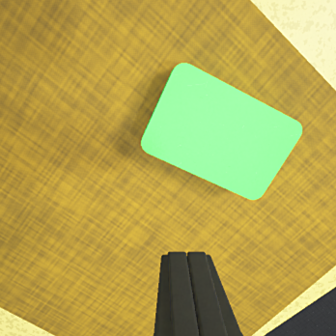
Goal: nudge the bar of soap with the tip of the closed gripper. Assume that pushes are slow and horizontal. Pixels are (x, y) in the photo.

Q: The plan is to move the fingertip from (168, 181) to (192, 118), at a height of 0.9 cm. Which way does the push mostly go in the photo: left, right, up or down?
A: up

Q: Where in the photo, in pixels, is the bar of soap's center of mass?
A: (217, 133)

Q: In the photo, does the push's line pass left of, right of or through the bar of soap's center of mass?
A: Left of it

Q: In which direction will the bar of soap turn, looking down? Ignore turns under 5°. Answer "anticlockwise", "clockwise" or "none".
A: clockwise
